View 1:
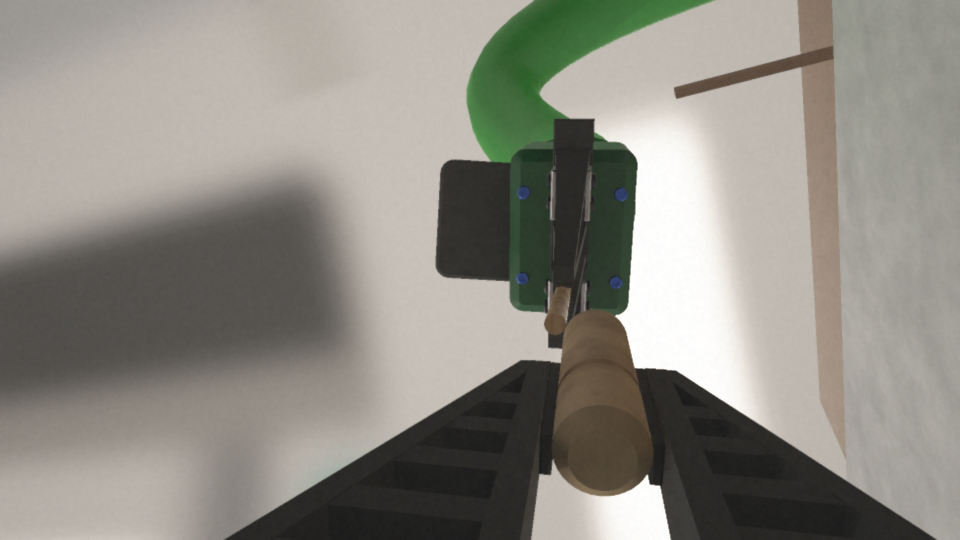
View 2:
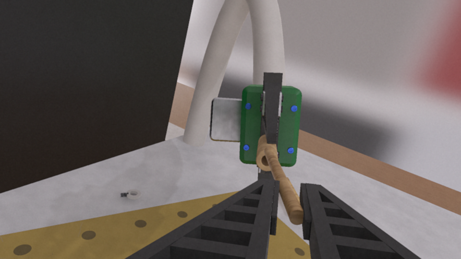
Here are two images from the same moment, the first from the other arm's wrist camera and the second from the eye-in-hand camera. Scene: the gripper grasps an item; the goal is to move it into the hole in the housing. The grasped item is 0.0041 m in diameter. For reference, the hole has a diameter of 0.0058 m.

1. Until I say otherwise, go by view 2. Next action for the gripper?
Swing the item's rear end 7 deg to the left, pivoting on its leading end. Shift the item 0.7 mm to the left and 7.3 mm away from the viewer. Then push it straight in.
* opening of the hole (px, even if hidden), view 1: (595,339)
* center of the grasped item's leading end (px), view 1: (555,324)
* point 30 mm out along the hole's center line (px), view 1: (592,296)
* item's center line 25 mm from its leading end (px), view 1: (559,304)
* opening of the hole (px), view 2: (267,160)
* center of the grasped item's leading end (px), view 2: (268,151)
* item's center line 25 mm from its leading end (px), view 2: (276,169)
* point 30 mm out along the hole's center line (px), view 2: (266,183)
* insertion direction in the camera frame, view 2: [0.13, -0.19, 0.97]
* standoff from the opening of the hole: 8.3 mm
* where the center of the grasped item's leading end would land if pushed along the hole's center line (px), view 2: (268,146)
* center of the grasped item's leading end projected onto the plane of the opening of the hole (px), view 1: (552,338)
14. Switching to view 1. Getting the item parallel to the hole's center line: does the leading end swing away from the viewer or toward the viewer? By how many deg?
7 deg away
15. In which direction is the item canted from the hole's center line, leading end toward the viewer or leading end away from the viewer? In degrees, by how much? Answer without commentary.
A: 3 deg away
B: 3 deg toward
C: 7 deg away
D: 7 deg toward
D
